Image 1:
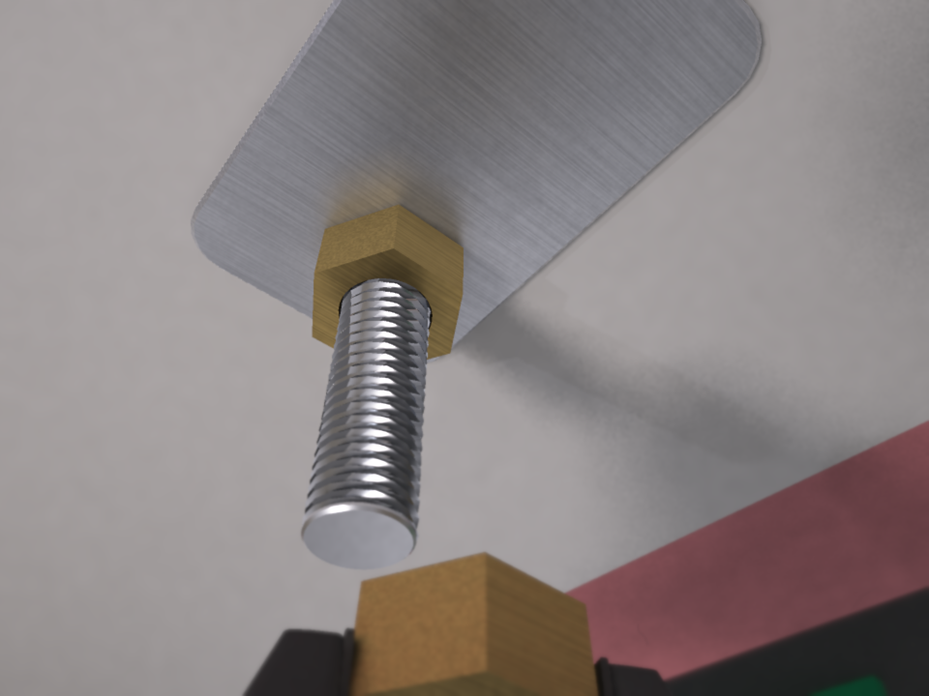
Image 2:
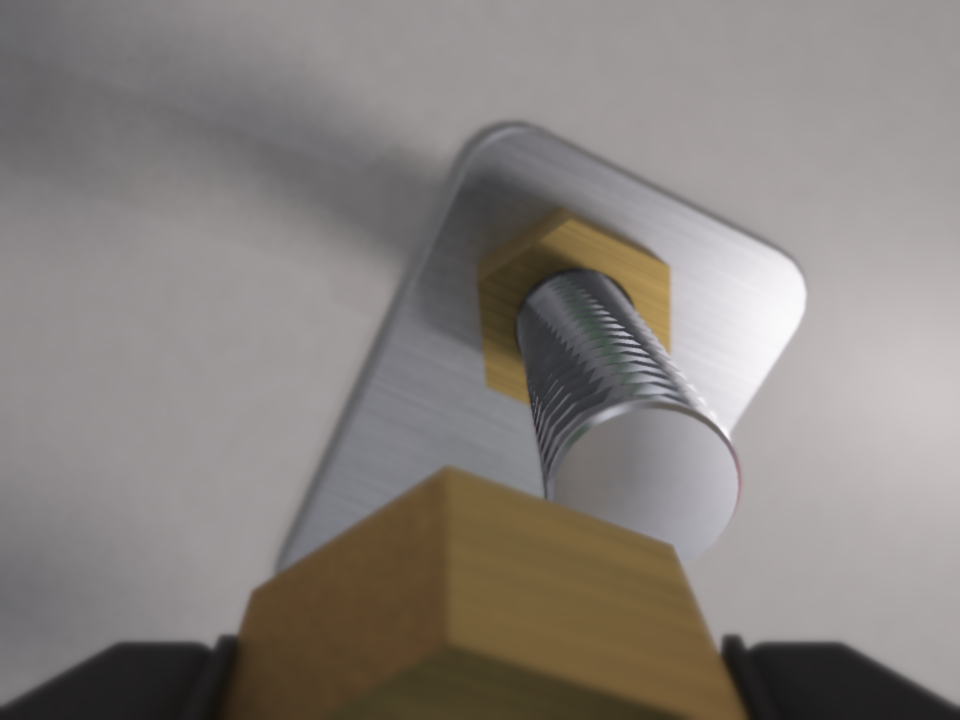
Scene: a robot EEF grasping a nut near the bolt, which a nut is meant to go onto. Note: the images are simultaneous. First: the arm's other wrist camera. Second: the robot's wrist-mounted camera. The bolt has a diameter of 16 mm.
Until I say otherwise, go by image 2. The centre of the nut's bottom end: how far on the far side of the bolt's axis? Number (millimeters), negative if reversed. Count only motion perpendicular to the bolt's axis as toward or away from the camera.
2.1
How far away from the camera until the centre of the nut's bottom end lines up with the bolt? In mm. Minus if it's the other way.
-2.1
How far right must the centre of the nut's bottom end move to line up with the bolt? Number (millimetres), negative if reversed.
14.0
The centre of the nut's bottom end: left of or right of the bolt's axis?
Left
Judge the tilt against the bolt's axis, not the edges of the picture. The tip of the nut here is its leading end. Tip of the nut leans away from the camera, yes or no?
No
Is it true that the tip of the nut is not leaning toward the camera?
No
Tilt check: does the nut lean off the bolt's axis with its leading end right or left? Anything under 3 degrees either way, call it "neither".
neither
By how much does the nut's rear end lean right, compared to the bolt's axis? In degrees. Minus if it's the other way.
1.2
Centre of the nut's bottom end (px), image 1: (465, 627)
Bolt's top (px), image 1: (358, 541)
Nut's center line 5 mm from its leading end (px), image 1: (464, 667)
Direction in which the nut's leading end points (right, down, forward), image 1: [0.02, -0.60, 0.80]
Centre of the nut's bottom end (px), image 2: (474, 654)
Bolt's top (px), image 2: (645, 494)
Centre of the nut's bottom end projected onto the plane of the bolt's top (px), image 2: (475, 547)
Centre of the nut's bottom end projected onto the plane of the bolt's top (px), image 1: (465, 535)
